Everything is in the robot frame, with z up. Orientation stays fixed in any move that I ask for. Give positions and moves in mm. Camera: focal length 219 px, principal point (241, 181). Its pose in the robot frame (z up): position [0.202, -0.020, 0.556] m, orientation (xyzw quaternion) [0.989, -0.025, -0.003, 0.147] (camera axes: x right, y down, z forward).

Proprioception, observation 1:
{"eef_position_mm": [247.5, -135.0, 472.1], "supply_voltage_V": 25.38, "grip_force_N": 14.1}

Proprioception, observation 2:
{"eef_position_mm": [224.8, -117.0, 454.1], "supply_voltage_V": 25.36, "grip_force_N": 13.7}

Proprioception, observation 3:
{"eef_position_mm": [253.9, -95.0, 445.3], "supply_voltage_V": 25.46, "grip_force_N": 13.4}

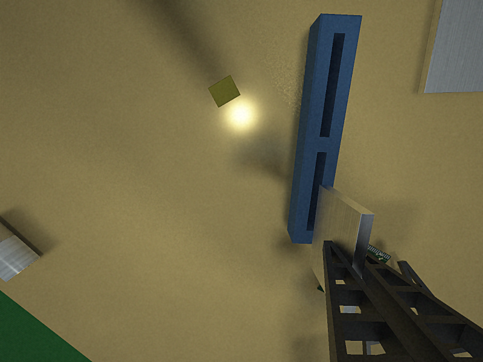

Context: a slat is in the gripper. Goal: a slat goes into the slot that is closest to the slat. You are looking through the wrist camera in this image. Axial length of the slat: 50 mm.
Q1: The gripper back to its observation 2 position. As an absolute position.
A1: [224.8, -117.0, 454.1]
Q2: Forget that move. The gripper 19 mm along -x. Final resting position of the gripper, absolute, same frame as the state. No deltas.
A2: [234.9, -95.0, 445.3]
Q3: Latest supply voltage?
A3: 25.46 V
